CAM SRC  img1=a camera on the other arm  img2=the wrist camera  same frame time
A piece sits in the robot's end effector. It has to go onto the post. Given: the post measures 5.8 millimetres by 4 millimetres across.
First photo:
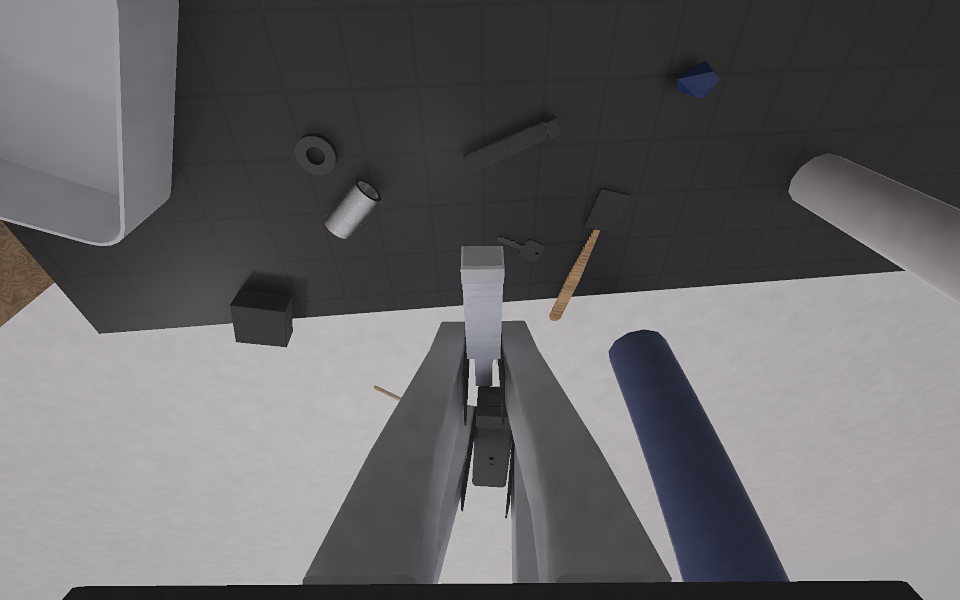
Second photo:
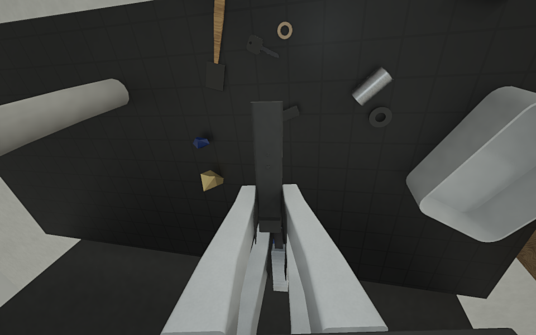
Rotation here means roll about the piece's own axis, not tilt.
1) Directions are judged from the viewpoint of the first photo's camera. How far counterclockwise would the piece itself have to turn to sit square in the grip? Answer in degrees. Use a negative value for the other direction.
-4.8
